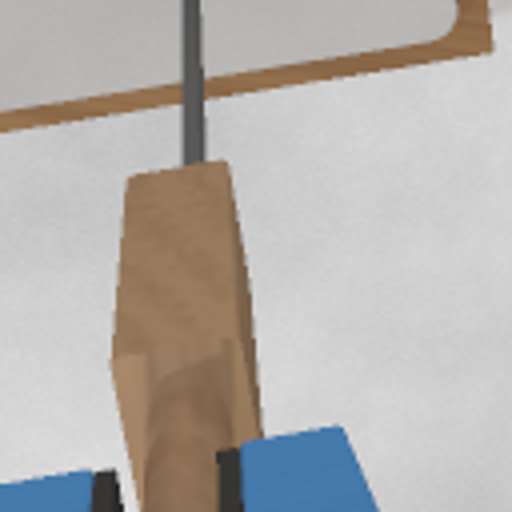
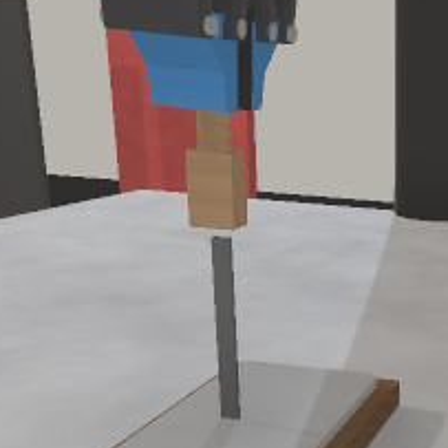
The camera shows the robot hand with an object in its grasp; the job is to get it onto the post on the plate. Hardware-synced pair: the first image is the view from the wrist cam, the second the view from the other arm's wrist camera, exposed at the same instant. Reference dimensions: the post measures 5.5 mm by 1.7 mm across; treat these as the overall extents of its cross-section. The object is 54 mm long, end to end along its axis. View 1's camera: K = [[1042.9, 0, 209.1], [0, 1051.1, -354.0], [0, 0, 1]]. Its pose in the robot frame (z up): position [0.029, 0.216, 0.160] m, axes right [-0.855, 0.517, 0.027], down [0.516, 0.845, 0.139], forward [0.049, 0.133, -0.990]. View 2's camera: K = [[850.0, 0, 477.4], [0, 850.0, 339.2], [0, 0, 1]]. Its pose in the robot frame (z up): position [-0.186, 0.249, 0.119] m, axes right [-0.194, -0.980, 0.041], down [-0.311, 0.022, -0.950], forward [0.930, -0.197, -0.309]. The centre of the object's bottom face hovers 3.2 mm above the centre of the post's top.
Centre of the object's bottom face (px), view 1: (188, 232)
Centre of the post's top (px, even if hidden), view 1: (195, 197)
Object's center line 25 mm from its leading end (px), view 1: (190, 481)
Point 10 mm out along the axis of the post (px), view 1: (197, 274)
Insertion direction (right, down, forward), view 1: [-0.03, -0.14, 0.99]
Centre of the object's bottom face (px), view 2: (218, 225)
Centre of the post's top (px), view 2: (221, 237)
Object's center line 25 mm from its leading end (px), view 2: (214, 135)
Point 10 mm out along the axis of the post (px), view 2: (219, 202)
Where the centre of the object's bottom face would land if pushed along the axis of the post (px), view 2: (219, 236)
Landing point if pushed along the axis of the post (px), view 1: (188, 208)

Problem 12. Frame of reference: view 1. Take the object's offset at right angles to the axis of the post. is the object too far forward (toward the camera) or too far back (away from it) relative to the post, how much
too far back, 1 mm

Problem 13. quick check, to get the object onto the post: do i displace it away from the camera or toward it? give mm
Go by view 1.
toward the camera, 1 mm

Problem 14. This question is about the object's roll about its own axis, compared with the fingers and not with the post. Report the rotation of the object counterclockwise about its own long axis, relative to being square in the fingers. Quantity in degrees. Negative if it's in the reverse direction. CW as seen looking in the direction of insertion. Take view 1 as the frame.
0

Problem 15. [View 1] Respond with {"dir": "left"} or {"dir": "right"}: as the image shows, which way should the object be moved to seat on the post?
{"dir": "right"}

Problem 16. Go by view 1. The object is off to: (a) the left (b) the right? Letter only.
a

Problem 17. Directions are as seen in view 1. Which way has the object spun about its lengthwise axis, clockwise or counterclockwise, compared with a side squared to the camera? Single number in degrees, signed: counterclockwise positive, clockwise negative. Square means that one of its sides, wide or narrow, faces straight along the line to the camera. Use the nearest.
+9

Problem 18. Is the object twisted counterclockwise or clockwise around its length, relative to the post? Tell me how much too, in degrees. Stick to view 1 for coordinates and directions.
Counterclockwise, 1 degree

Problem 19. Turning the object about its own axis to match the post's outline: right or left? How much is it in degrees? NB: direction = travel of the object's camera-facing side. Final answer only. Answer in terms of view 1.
Right, 1 degree
